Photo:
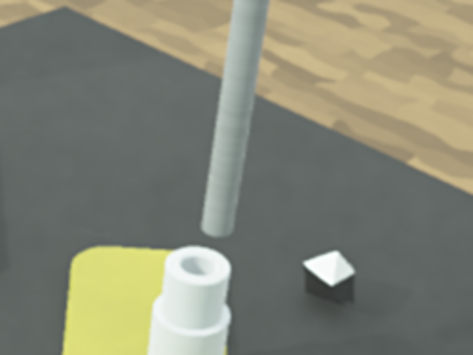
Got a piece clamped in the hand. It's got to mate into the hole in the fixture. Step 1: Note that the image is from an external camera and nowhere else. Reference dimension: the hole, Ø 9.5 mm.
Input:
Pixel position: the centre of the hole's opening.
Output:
(198, 264)

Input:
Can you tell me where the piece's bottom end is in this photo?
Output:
(217, 228)

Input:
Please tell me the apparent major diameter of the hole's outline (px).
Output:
36 px

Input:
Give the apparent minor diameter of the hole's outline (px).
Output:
20 px

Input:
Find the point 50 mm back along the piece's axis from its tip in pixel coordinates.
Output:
(244, 47)

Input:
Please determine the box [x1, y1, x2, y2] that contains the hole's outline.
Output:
[180, 254, 215, 275]

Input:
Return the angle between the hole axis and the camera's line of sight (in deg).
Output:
56 degrees

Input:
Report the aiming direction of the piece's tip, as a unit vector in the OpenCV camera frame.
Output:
[-0.05, 0.78, 0.63]

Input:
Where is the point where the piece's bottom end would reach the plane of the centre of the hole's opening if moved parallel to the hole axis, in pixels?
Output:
(213, 256)

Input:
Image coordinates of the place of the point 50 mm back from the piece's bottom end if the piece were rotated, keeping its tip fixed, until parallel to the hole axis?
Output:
(244, 48)

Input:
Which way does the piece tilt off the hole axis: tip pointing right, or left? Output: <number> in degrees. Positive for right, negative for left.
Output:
0

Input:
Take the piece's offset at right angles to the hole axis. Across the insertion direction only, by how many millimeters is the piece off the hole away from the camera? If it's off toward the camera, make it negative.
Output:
+5 mm

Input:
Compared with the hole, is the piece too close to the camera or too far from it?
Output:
Too far

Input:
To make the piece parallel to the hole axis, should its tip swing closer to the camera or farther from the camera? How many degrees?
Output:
farther, 1 degree

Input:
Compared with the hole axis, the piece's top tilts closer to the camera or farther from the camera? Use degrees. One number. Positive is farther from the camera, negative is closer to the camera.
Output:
1
